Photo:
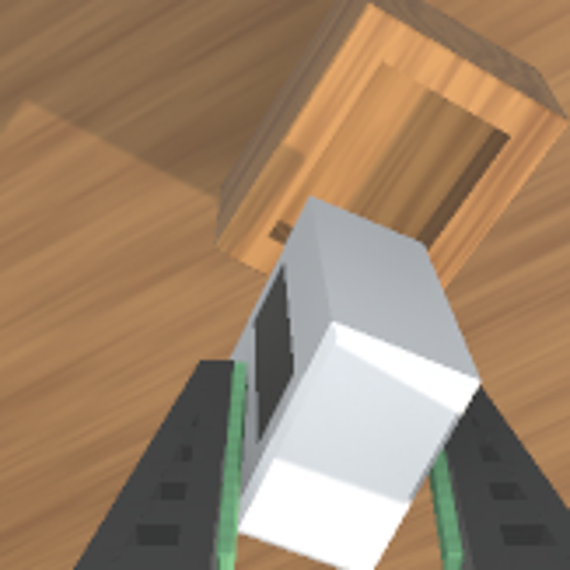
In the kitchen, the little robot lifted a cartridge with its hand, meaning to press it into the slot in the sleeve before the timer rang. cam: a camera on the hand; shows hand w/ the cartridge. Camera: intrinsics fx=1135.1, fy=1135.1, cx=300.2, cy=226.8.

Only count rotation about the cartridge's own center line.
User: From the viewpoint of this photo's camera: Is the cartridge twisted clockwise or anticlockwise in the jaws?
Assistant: clockwise

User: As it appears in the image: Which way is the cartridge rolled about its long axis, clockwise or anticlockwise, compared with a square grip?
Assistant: clockwise

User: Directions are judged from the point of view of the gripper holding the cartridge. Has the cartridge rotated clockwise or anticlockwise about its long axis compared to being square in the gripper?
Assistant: clockwise

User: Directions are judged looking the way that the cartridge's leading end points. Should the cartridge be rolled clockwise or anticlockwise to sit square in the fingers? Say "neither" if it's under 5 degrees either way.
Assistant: anticlockwise
